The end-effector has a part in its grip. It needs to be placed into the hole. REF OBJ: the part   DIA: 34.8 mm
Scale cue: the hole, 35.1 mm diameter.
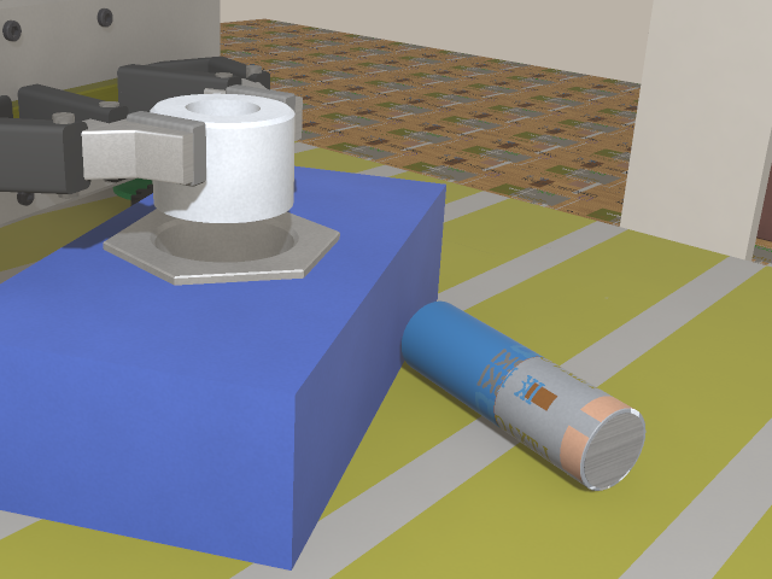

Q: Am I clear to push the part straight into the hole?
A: Yes. It's lined up and straight, so push it straight in.
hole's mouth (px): [225, 236]
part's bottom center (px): [224, 201]
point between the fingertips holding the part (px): [248, 137]
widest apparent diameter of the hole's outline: 139 px
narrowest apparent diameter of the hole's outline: 46 px
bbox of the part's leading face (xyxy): [153, 181, 293, 223]
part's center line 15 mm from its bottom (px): [223, 142]
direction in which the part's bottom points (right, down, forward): [-0.05, 0.92, 0.38]
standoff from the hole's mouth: 0.9 cm
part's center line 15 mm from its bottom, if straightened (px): [223, 142]
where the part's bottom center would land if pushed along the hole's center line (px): [224, 236]
